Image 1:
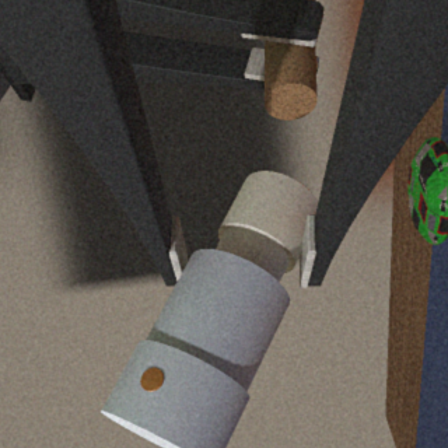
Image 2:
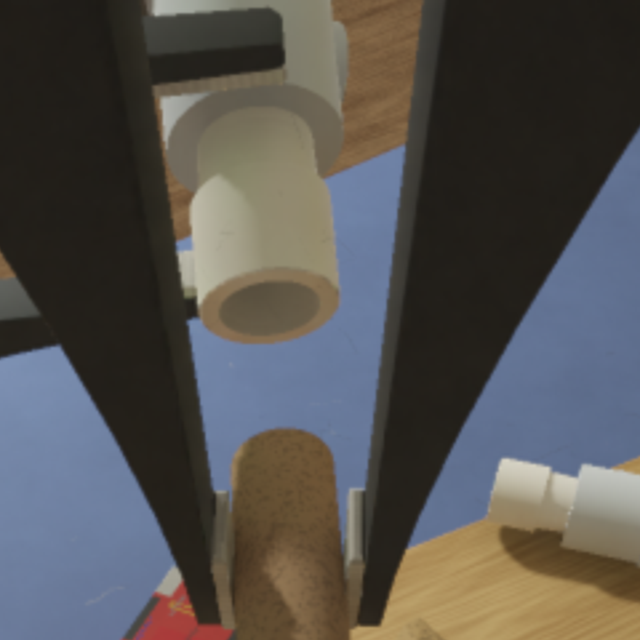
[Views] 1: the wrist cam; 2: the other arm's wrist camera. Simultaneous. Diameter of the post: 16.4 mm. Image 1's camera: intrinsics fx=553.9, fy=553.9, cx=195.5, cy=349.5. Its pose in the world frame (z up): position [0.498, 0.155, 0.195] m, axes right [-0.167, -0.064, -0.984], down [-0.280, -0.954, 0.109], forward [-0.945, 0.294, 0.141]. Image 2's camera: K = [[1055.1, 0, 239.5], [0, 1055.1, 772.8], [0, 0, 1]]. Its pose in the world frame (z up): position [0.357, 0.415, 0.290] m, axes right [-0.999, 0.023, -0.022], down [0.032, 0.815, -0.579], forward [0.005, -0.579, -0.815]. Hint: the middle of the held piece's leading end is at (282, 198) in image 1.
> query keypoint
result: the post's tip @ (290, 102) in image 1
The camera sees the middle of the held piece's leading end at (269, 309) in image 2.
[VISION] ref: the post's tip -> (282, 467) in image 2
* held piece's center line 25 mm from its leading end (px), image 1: (246, 268)
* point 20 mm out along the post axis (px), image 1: (291, 157)
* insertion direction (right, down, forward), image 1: [0.04, -0.96, 0.28]
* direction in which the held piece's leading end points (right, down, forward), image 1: [0.45, -0.86, 0.23]
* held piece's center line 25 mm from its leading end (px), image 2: (257, 173)
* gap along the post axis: 34 mm
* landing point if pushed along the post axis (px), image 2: (278, 454)
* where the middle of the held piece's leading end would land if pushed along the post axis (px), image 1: (281, 102)
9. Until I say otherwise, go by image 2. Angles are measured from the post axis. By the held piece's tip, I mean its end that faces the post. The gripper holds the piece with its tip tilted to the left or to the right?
The tip is tilted to the right.
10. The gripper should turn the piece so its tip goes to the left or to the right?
So the tip goes to the left.
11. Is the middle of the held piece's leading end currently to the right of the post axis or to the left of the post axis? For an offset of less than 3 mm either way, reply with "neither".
neither
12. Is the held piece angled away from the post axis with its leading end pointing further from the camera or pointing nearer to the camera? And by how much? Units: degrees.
further, 24.3°
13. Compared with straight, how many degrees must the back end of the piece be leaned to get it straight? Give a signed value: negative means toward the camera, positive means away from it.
+24.3°
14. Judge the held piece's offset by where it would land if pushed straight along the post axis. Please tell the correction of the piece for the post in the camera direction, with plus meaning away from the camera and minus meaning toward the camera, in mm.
+3 mm
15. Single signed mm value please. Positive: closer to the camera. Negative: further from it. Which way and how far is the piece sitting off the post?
3
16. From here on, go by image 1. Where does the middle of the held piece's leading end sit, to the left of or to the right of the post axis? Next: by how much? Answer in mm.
left, 3 mm
